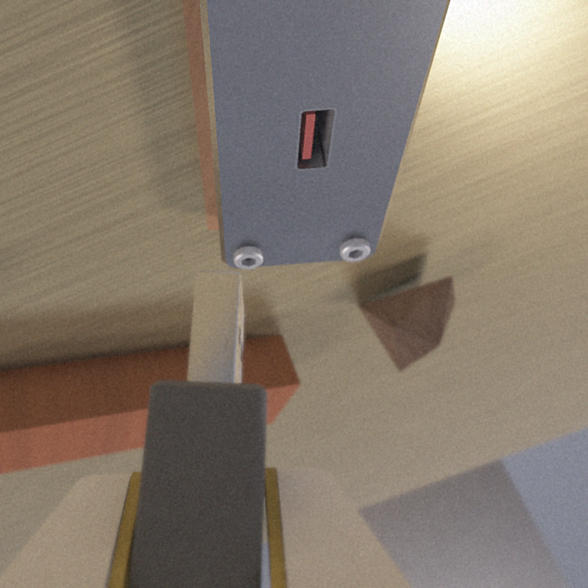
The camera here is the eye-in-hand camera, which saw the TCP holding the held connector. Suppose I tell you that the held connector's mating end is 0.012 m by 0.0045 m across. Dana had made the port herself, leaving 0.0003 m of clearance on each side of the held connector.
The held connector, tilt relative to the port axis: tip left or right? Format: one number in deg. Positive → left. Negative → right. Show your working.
Tip at (222, 294)
20 mm back along its center line: (209, 486)
If it were straight, that would be at (234, 480)
The difference has a component of 29.4 px left
At about 10.6 px/mm, that's 29.4 / 10.6 = 2.8 mm
Its back end leans asin(2.8 / 20) = 8° that way, so its tip points right
Answer: -8
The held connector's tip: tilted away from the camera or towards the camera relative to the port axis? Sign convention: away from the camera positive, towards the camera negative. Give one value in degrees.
-7
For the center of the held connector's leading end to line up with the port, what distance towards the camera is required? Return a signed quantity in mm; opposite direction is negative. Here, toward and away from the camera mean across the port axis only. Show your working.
Tip at (222, 294), port at (314, 140)
Gap along the axis ≈ 36.5 mm
Pushed straight in, it lands at (207, 73)
Its miss has a component of 83.5 px towards the camera
Scale that way ≈ 5.15 px/mm
Offset = 83.5 / 5.15 = 16.2 mm
Answer: -16.2
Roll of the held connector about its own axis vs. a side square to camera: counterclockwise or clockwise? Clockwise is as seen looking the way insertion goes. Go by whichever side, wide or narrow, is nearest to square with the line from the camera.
counterclockwise
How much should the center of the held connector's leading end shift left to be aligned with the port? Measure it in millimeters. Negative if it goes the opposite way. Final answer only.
-14.5
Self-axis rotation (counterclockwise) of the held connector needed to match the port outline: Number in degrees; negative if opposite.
-1
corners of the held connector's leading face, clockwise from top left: (196, 269), (241, 270), (244, 314), (206, 313)
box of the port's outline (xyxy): [296, 108, 335, 169]
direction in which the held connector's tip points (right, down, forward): [0.06, -0.92, 0.40]
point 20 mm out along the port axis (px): (334, 240)
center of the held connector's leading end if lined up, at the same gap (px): (354, 343)
